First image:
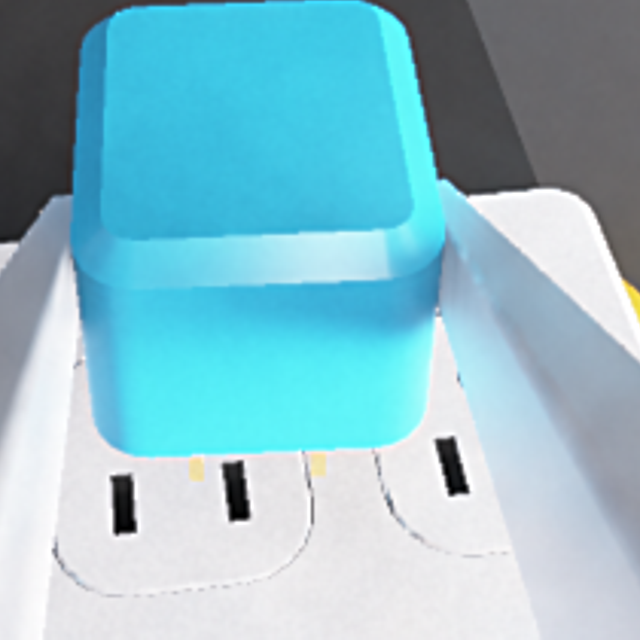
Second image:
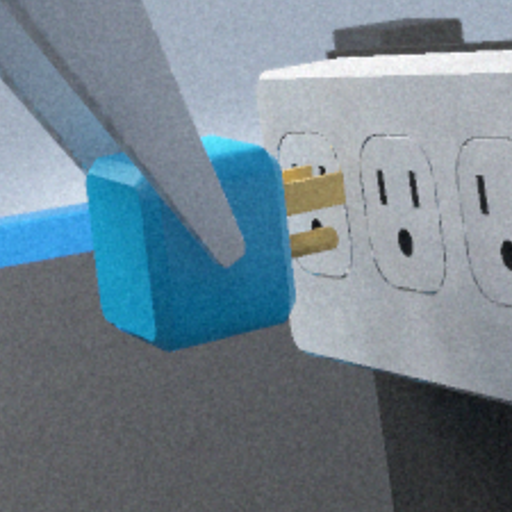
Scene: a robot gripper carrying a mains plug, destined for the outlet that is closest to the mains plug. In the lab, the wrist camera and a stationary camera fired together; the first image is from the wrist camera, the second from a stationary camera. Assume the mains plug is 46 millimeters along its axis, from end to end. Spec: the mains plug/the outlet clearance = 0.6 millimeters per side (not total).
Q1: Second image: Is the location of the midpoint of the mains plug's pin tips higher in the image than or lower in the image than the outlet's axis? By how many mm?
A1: Higher, 4.1 mm
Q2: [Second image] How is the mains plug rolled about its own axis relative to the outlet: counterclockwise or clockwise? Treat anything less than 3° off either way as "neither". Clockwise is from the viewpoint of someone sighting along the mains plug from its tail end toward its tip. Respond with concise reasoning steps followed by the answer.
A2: Across its tip, its midline runs from (326, 168) to (335, 248)
Matched to the outlet, that would run from (324, 168) to (336, 248)
So it's rolled about 5° clockwise
=> Clockwise
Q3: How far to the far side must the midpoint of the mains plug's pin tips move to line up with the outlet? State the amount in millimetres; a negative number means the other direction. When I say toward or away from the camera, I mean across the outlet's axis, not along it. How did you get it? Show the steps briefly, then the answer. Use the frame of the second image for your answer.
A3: The second image: tip at (330, 208), outlet at (401, 213)
The first image: tip at (253, 412), outlet at (175, 456)
Let g be the gap along the axis, d the offset away from the second image's camera, and s the offset downward in the second image
s ≈ -4.1 mm
In the second image it looks 13.6 mm out along the axis: 0.87 g + 0.49 d = 13.6
In the first image it looks 8.8 mm across the axis (right is positive): 0.98 d - 0.19 s = 8.8
Solving: g = 11.0 mm, d = 8.2 mm
=> -8.2
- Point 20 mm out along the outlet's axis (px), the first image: (168, 348)
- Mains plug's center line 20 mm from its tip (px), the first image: (252, 294)
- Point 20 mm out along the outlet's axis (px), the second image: (314, 233)
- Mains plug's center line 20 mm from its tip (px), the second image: (242, 228)
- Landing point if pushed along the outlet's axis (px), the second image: (377, 198)
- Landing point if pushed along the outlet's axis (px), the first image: (254, 469)
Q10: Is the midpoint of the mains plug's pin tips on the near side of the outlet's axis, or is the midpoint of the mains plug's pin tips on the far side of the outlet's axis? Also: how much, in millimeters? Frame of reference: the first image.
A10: Near side, 2.1 mm
